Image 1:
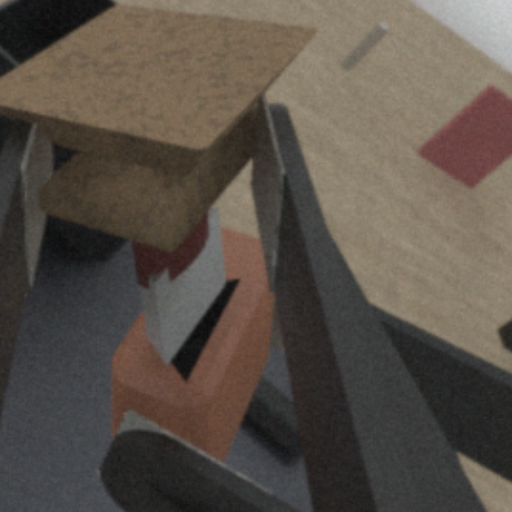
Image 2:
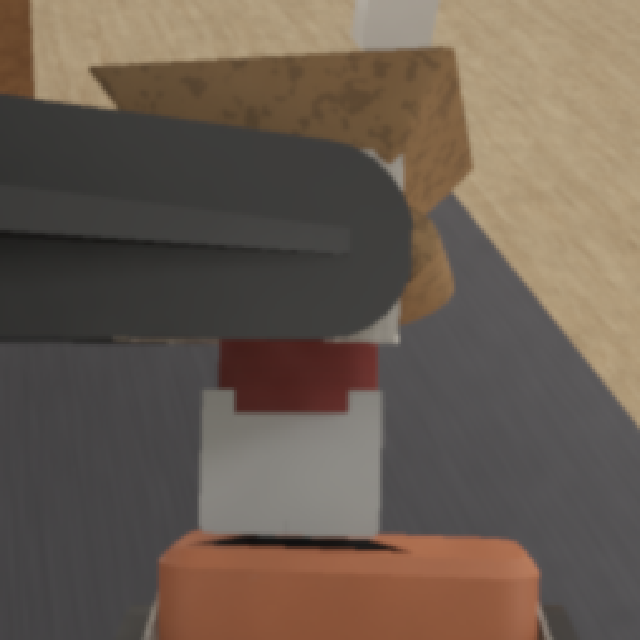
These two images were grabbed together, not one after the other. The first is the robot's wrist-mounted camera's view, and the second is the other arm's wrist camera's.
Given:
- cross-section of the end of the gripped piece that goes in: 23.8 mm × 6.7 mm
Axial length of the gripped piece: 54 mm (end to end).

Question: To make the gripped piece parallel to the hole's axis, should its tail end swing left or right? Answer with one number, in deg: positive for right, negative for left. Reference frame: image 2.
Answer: 0
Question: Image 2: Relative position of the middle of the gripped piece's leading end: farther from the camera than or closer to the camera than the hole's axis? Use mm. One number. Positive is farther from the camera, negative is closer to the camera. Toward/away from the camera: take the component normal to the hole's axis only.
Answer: 2
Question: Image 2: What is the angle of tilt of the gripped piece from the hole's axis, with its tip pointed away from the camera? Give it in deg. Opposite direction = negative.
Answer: -8
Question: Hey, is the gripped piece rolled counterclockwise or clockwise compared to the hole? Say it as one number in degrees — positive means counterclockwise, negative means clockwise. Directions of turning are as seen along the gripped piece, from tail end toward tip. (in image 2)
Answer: -6
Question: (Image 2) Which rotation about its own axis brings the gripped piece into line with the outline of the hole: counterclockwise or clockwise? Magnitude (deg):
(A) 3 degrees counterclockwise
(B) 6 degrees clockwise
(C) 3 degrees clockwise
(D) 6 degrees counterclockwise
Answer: D
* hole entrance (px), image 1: x=193, y=318
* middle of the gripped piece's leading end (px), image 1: x=182, y=318
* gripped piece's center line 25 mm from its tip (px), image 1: x=169, y=208
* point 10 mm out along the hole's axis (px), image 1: x=195, y=277
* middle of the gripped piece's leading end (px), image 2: x=293, y=534
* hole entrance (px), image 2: x=303, y=542
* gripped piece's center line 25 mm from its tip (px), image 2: x=298, y=344
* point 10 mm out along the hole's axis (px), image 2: x=305, y=465
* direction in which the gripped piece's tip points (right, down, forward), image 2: [-0.02, 1.00, -0.05]
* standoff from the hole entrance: 1 mm
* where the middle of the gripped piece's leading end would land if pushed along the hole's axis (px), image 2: x=293, y=540
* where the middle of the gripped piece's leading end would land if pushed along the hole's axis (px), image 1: x=182, y=321
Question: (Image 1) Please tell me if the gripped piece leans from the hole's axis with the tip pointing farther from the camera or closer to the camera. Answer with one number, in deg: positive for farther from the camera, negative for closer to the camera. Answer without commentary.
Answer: -2
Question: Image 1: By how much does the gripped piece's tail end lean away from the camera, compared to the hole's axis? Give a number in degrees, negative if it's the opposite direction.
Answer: 2
